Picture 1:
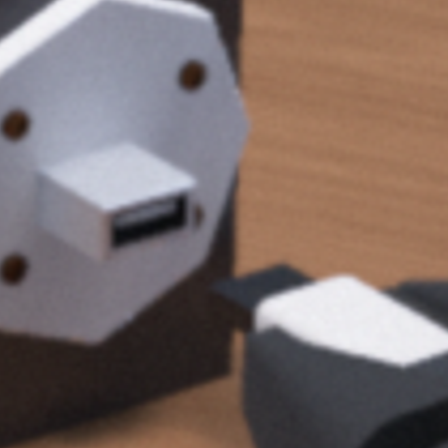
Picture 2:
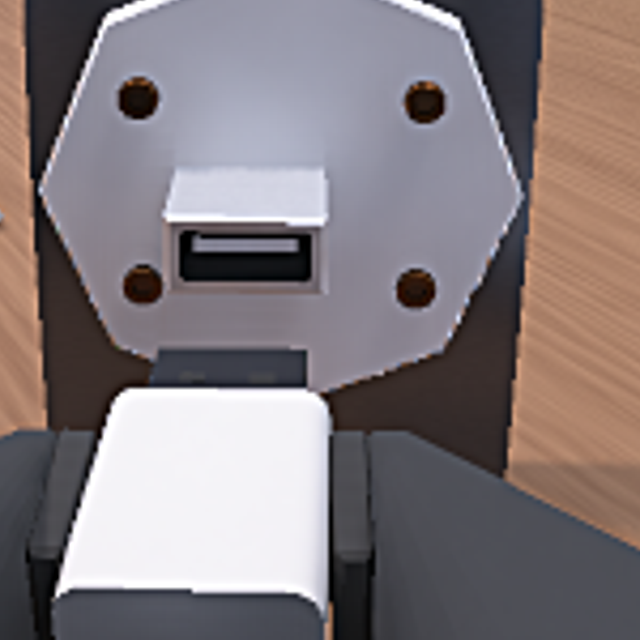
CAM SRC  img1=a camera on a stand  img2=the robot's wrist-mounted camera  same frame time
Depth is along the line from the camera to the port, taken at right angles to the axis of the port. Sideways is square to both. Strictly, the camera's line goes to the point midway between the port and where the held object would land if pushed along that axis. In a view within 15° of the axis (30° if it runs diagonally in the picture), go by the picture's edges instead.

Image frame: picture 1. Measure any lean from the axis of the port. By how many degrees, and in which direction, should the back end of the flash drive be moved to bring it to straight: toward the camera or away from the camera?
1.9°, away from the camera

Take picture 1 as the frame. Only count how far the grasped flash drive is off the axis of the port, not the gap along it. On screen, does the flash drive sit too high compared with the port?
No

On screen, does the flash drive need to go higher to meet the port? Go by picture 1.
Yes
